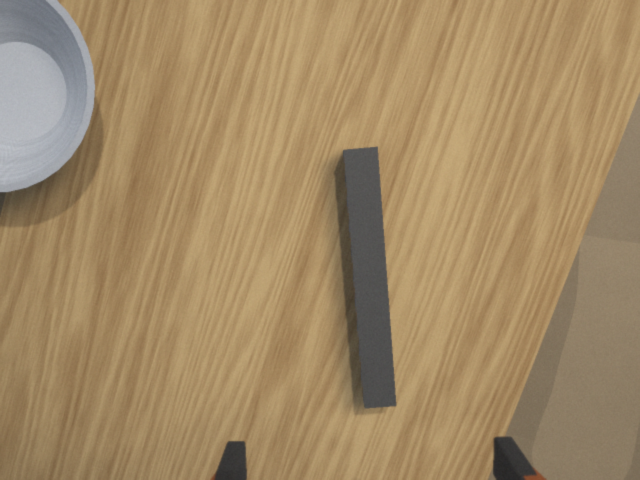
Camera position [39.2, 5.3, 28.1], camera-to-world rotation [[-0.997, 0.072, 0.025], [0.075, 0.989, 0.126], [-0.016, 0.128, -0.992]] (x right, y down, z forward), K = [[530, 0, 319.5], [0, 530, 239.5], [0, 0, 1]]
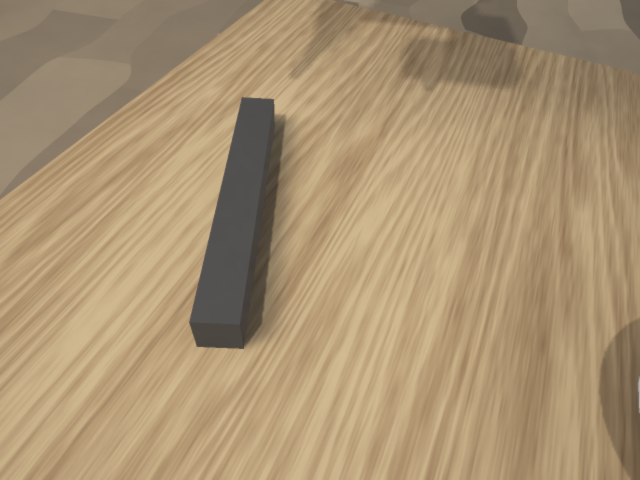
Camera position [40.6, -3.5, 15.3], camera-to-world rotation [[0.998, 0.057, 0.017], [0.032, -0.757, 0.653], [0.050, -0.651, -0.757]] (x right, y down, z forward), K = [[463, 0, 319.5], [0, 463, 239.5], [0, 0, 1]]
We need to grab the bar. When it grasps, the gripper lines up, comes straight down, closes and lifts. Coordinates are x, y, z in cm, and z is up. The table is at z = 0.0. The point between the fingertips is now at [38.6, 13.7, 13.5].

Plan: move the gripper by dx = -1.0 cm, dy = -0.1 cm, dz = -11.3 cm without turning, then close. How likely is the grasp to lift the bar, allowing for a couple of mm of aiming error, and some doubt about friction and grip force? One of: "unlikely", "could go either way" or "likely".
unlikely

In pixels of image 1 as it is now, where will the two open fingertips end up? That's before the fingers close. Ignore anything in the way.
[299, 335] and [442, 332]

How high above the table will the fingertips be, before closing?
2.1 cm

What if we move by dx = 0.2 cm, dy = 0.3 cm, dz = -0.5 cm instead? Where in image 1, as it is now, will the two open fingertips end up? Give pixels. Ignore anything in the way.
[241, 462] and [480, 458]

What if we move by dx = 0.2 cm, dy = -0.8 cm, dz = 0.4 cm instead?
[236, 439] and [490, 435]
